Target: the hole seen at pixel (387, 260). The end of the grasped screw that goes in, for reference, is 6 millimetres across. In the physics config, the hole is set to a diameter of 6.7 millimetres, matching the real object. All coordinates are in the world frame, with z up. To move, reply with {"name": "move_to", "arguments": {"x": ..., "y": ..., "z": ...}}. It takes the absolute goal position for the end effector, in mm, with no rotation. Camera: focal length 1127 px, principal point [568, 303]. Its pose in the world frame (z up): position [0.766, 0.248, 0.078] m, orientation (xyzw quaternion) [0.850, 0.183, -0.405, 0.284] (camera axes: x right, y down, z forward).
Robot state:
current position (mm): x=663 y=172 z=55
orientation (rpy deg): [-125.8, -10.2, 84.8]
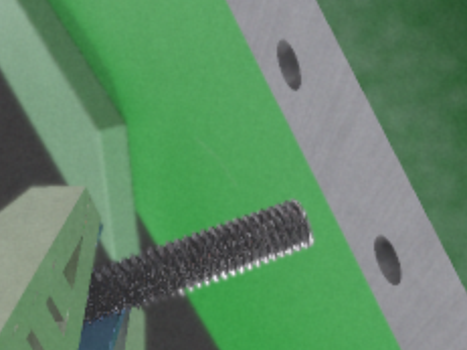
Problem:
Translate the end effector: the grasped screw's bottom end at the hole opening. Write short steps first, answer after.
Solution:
Now at x=663 y=172 z=55
Move by x=-2 y=-11 z=-12
x: 663 - 2 = 661
y: 172 - 11 = 161
z: 55 - 12 = 43
=> {"name": "move_to", "arguments": {"x": 661, "y": 161, "z": 43}}
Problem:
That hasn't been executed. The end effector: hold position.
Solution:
{"name": "move_to", "arguments": {"x": 663, "y": 172, "z": 55}}
